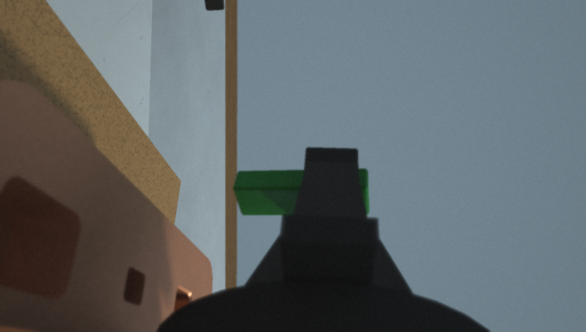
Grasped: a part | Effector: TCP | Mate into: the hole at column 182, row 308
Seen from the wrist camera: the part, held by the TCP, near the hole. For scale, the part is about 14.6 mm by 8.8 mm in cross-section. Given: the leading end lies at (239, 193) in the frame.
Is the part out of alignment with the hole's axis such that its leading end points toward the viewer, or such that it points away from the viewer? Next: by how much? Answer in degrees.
6 deg away

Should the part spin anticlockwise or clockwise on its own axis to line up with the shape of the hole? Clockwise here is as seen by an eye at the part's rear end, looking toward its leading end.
Anticlockwise

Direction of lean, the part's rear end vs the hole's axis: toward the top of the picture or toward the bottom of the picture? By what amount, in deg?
1 deg up

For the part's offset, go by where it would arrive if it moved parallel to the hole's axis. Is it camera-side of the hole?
No.

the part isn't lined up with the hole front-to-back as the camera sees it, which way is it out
back, away from the camera

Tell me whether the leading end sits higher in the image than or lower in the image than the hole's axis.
Higher

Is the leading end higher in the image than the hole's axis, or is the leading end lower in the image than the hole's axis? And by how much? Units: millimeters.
38 mm higher
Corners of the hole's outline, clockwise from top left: (177, 286), (191, 295), (187, 329), (172, 324)
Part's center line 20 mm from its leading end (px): (296, 192)
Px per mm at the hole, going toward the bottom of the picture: 3.3
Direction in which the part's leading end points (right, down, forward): [-0.98, 0.02, 0.18]
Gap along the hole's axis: 14 mm
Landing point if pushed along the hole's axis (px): (198, 192)
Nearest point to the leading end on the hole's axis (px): (227, 310)
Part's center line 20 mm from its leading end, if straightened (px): (297, 195)
